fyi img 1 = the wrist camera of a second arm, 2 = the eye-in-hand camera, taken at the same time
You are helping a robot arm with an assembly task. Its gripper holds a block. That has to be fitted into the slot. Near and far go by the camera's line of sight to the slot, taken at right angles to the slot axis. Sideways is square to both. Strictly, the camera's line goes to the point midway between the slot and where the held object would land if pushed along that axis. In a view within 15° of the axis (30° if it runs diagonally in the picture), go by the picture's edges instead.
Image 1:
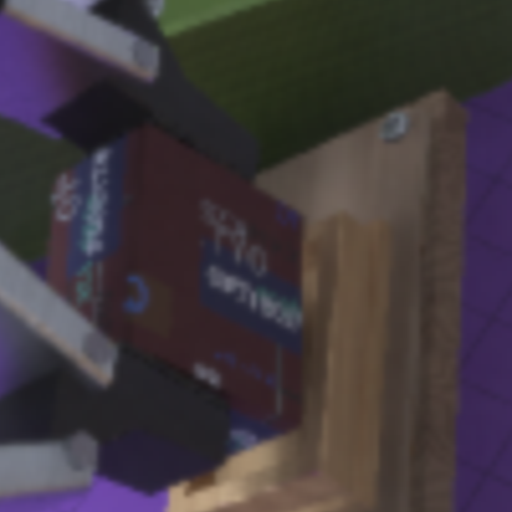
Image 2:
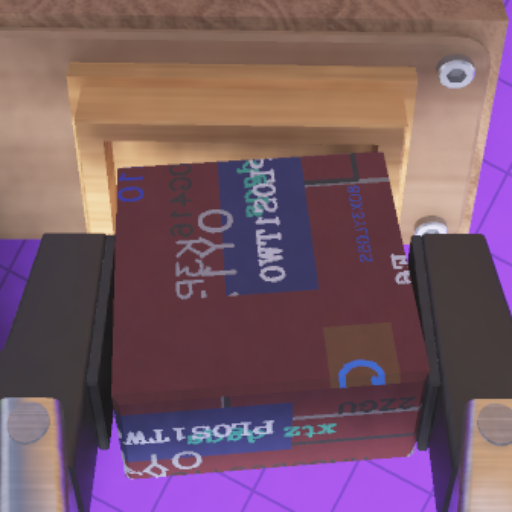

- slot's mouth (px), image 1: (253, 364)
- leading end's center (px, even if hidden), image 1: (258, 342)
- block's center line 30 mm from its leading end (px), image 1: (108, 265)
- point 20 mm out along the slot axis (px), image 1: (166, 303)
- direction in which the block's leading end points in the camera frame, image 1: [0.68, 0.34, 0.65]
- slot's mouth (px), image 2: (241, 198)
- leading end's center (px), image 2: (251, 201)
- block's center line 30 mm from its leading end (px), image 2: (269, 400)
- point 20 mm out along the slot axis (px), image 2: (237, 310)
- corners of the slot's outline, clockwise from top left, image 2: (103, 141), (378, 144), (367, 250), (114, 246)
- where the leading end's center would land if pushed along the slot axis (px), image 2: (252, 168)
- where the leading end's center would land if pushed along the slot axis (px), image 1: (284, 361)
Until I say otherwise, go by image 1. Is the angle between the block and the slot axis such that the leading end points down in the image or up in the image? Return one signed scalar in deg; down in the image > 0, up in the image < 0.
-7
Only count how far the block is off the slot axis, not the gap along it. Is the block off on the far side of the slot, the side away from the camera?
No
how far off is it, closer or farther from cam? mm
closer, 6 mm
